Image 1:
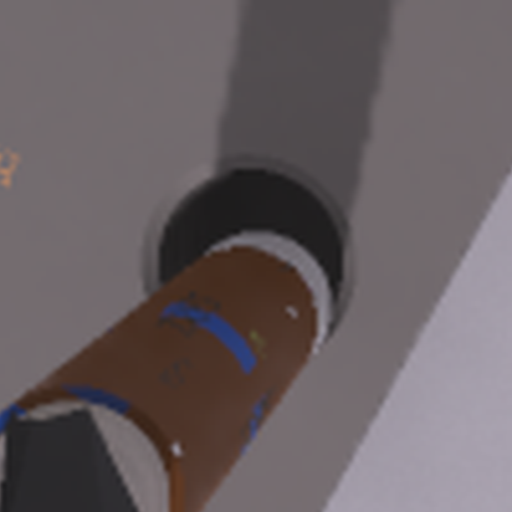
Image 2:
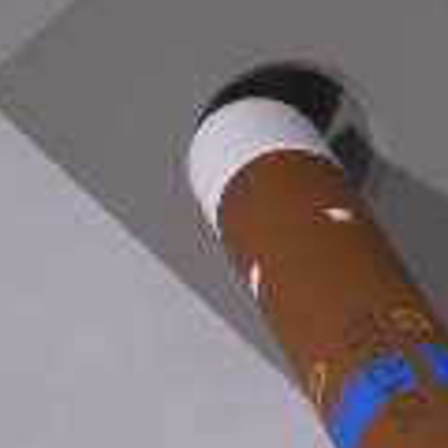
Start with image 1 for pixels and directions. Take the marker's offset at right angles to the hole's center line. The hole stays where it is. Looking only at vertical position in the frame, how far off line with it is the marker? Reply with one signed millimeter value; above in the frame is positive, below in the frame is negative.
-5 mm
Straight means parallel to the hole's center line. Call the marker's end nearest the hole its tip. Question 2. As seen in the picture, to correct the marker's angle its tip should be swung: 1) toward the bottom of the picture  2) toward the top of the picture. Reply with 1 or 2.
1
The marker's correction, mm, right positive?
-1 mm
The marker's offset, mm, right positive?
1 mm
